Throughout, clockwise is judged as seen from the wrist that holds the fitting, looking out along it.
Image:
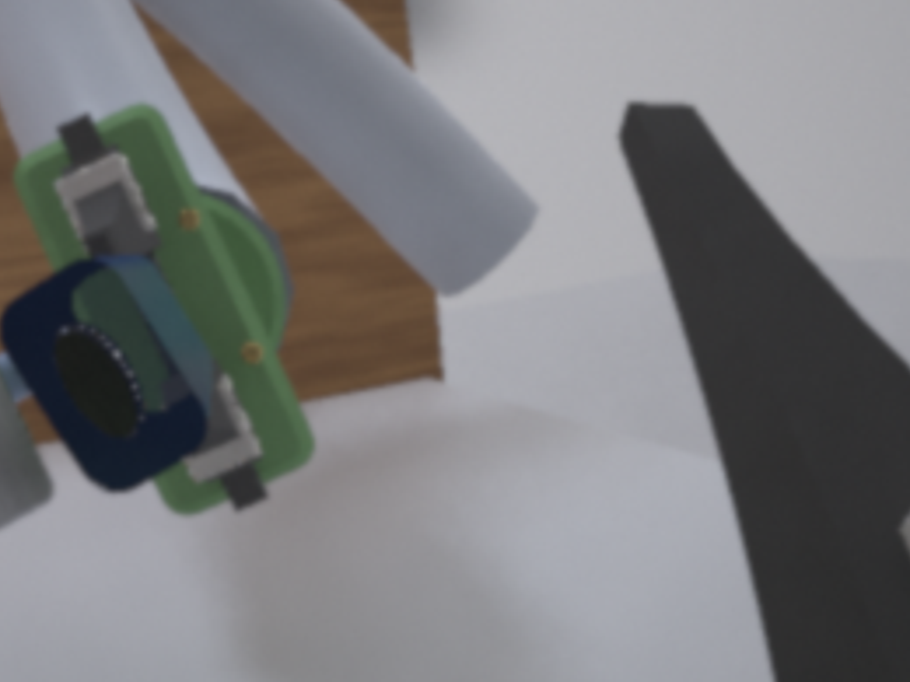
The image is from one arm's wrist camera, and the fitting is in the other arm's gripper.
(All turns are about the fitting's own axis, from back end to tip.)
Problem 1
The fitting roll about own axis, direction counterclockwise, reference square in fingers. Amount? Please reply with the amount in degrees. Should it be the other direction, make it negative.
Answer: -7.3
